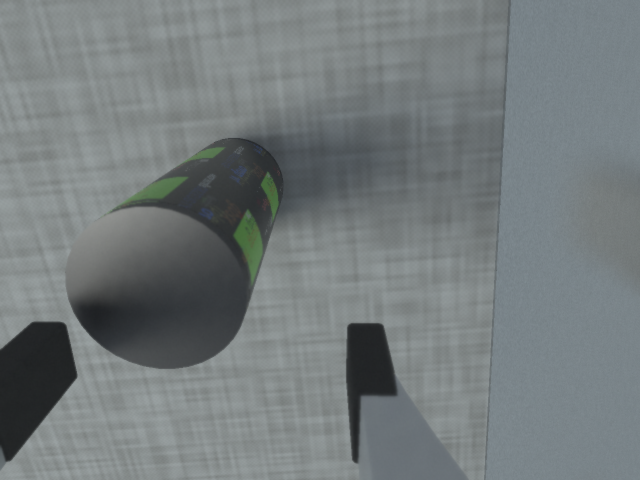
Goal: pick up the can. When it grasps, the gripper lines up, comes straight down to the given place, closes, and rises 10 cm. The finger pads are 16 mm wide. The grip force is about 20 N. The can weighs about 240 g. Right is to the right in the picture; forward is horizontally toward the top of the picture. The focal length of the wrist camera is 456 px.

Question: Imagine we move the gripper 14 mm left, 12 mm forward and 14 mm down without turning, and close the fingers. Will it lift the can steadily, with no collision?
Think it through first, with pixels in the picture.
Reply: Open fingertips: [43, 289] and [297, 290]
Their height above the table: 130 mm
Way in: clear.
The fingers overlap it by 4 mm from their tips.
Width at the pads: 52 mm
Once gripped, the pads press on it head-on.
Weight: about 240 g
Center of mass: [209, 221], 1 mm horizontally from the middle of where it's gripped
The pads can hold that.
Answer: Yes

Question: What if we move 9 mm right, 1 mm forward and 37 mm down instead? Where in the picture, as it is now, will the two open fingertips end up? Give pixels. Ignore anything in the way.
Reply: [151, 286] and [366, 287]

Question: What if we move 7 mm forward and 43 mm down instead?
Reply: [129, 267] and [340, 268]

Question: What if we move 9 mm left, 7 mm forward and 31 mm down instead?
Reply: [91, 281] and [317, 282]

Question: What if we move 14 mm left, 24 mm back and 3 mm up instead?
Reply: [36, 425] and [298, 427]
